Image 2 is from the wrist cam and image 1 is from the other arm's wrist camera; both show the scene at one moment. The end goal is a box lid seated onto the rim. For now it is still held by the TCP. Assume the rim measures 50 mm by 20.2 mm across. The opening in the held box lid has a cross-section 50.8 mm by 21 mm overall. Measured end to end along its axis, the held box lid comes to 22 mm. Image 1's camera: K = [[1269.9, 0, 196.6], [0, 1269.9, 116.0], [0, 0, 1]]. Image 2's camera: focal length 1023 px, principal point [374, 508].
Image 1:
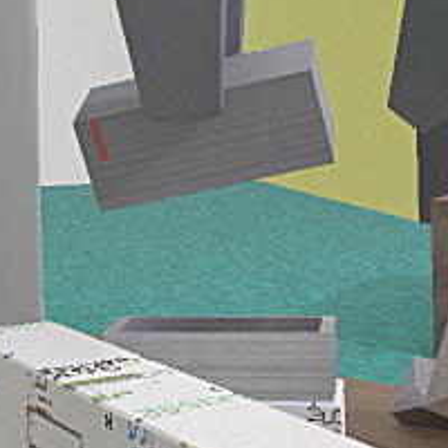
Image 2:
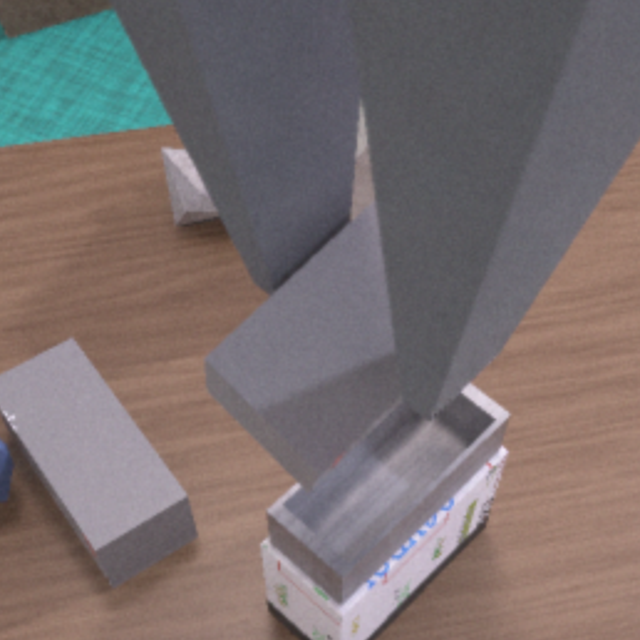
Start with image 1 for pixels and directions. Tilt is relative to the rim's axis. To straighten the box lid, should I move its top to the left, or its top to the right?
Top to the right
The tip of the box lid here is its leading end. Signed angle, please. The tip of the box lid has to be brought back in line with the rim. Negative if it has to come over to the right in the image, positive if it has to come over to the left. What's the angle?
13°
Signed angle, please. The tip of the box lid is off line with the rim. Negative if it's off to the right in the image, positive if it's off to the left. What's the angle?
-13°
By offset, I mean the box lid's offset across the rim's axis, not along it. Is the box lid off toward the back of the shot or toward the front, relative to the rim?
Toward the back
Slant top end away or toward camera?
away
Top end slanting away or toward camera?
toward
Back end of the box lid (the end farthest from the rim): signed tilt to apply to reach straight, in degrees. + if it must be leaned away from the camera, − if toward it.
17°
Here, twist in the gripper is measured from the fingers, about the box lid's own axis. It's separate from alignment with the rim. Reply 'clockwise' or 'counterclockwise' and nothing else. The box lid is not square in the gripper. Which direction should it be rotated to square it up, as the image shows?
counterclockwise
